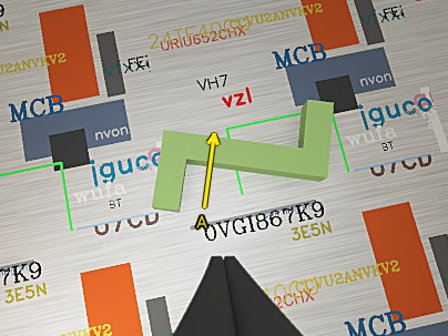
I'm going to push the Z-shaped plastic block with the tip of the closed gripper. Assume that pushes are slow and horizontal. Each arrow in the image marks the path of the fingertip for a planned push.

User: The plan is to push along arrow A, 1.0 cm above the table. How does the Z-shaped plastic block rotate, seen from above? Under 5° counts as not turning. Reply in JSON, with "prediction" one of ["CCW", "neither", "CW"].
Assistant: {"prediction": "CW"}
